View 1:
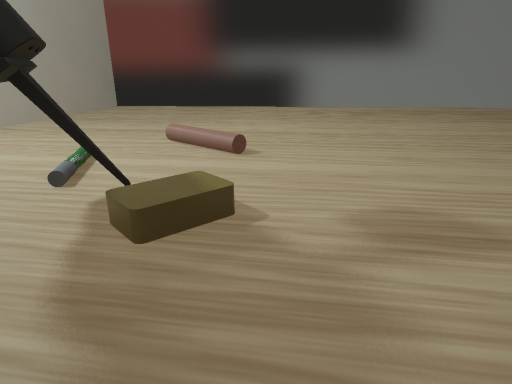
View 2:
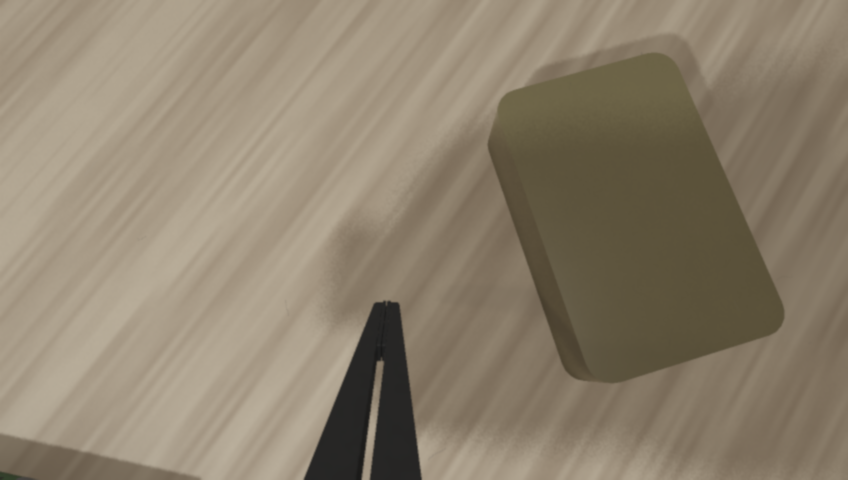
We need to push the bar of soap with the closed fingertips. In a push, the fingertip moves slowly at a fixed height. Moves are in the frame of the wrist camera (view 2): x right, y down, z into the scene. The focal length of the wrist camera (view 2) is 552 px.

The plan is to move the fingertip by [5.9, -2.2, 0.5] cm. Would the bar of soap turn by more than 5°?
No.

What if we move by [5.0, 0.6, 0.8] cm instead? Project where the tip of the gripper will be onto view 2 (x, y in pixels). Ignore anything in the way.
[562, 325]

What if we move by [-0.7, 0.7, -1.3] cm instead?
[355, 343]

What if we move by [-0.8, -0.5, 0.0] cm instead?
[356, 289]

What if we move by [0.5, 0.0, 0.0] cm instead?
[404, 307]

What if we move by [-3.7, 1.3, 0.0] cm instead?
[251, 355]
